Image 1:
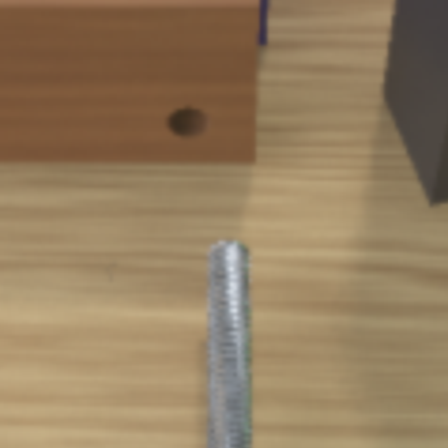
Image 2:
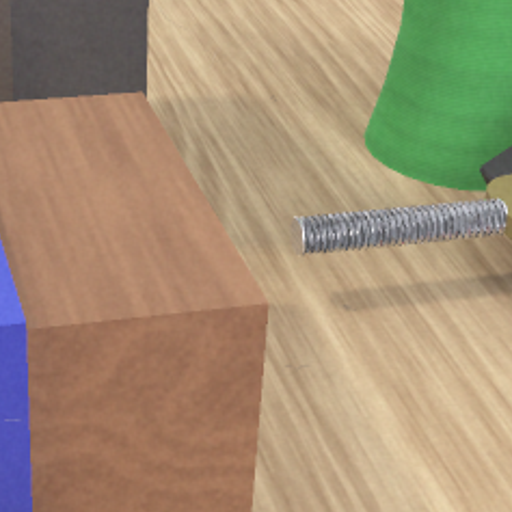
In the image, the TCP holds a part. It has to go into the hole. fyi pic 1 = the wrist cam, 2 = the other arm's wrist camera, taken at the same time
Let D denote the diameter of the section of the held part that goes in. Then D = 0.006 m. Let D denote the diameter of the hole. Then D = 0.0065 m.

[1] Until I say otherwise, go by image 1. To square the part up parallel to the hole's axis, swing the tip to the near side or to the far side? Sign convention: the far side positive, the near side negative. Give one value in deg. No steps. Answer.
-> 0
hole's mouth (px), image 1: (188, 123)
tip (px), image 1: (229, 251)
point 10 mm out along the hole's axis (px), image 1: (187, 177)
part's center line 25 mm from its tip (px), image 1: (229, 409)
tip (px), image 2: (296, 236)
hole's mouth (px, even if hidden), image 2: (155, 272)
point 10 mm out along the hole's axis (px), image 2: (223, 265)
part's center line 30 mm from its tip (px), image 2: (482, 218)
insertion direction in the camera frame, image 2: [-0.97, 0.11, -0.21]
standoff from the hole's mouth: 23.0 mm
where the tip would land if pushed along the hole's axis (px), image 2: (145, 251)
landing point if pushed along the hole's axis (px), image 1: (229, 122)
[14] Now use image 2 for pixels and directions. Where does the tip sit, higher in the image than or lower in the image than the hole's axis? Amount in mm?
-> higher, 3.1 mm
